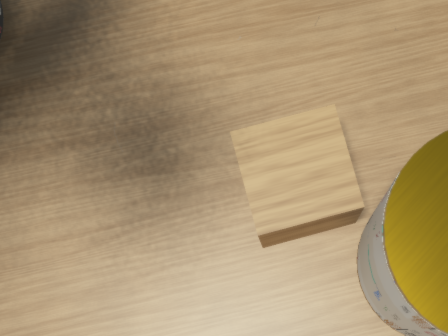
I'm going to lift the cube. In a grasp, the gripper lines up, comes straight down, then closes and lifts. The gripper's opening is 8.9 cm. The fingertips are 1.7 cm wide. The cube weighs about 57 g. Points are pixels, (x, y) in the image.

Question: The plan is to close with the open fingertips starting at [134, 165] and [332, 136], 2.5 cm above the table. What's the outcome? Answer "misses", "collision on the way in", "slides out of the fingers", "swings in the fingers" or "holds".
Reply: collision on the way in
